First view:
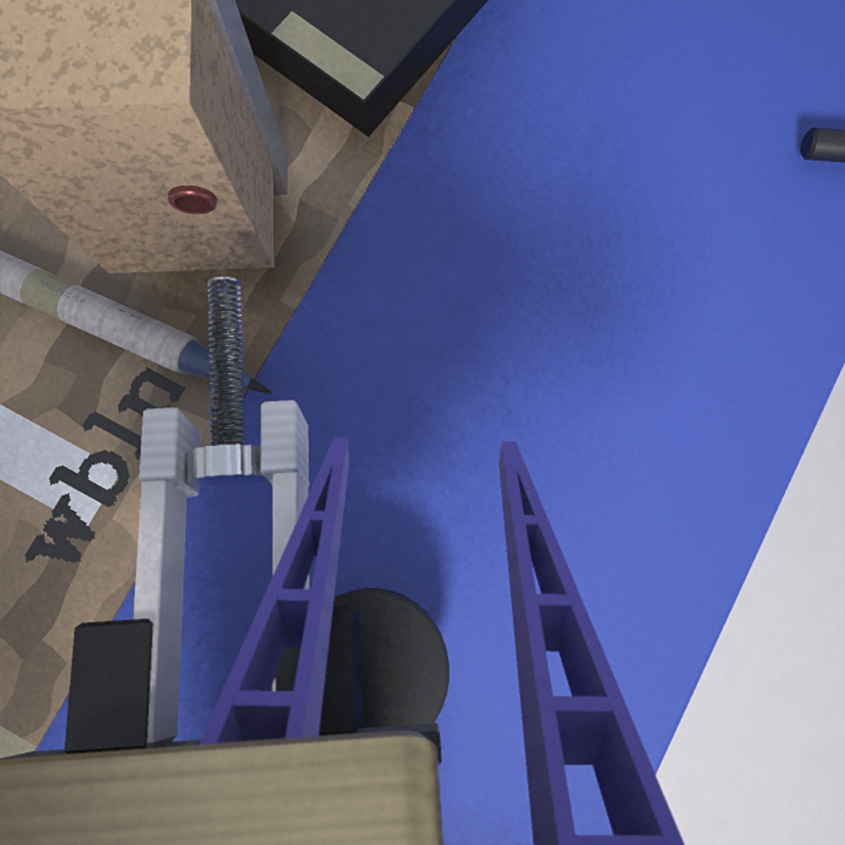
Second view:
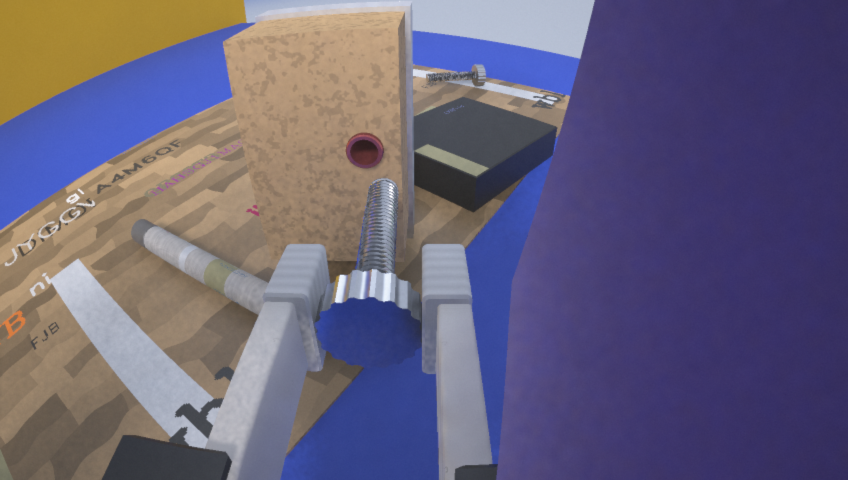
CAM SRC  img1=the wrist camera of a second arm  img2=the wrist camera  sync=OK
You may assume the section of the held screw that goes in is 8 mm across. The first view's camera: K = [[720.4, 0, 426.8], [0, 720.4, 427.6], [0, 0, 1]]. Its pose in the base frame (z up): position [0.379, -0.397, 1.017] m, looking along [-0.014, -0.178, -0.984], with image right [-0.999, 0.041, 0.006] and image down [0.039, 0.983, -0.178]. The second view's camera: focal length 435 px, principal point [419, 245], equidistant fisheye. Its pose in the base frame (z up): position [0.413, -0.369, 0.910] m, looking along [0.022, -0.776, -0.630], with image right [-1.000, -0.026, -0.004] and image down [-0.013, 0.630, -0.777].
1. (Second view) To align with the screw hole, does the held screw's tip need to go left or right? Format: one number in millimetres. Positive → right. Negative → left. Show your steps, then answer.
Tip at [383, 190], screw hole at [364, 152]
Gap along the axis ≈ 20.4 mm
Pushed straight in, it lands at [390, 154]
Its miss has a component of 25.6 px right
Scale that way ≈ 3.33 px/mm
Offset = 25.6 / 3.33 = 7.7 mm
Answer: -7.7

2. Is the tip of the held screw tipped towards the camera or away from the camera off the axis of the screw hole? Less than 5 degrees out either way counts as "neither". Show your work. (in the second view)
If it were straight, the held screw would be seen about 32° from end-on
It's seen about 31° from end-on
Its tail end leans 32 - 31 = 1° towards the camera, so its tip points away from the camera
Answer: neither

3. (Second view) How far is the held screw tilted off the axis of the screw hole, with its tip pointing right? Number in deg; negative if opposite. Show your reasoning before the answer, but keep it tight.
Tip at [383, 190]
30 mm back along its center line: [375, 265]
If it were straight, that would be at [370, 268]
The difference has a component of 4.6 px right
At about 4.88 px/mm, that's 4.6 / 4.88 = 0.9 mm
Its tail end leans asin(0.9 / 30) = 2° that way, so its tip points left
Answer: -2
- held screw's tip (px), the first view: [224, 282]
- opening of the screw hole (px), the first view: [192, 204]
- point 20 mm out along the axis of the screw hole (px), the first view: [191, 280]
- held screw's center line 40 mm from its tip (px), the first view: [228, 443]
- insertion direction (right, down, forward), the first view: [-0.04, -0.98, 0.18]
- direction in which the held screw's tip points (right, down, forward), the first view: [-0.08, -0.98, 0.20]
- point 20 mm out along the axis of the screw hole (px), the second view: [354, 187]
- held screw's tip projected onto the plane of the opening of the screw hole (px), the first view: [224, 204]

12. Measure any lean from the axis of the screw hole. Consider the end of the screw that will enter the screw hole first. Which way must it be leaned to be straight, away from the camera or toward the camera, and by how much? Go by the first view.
Toward the camera, 2°

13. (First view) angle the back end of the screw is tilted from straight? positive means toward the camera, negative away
+2°
